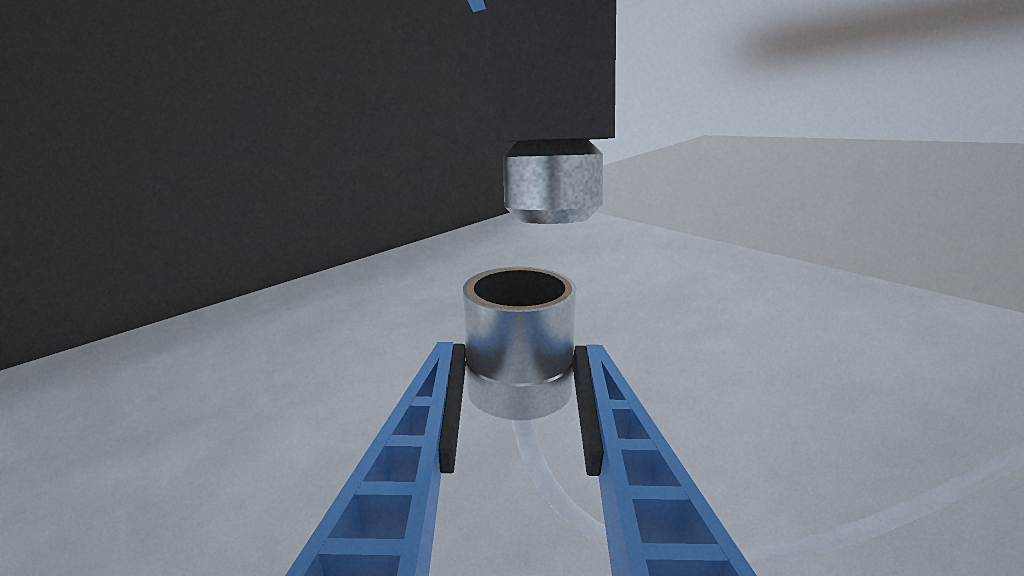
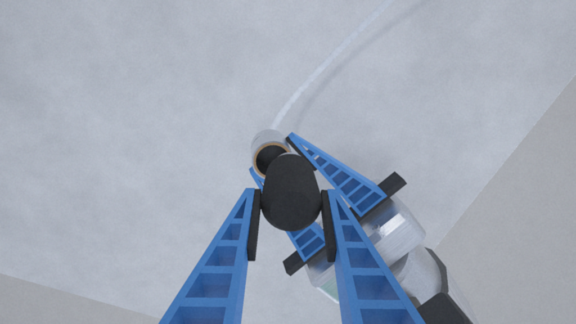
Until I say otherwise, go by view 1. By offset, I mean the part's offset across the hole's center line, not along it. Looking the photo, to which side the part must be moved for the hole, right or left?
Left
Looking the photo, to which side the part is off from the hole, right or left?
Right
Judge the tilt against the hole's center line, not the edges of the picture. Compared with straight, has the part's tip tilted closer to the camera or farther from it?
Closer to the camera.
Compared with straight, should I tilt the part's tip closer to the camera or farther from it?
Farther from the camera.
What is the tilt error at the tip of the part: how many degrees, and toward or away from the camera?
10° toward the camera
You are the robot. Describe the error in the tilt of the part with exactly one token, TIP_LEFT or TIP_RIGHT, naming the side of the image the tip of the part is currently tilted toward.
TIP_RIGHT
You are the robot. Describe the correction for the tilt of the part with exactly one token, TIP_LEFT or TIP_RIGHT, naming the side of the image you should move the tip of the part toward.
TIP_LEFT
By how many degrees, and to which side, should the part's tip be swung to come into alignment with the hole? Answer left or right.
2 degrees, left
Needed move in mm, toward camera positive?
-3 mm
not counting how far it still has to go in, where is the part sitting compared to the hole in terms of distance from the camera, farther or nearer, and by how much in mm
nearer, 3 mm
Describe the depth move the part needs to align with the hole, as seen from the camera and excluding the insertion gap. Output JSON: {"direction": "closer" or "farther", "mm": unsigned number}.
{"direction": "farther", "mm": 3}
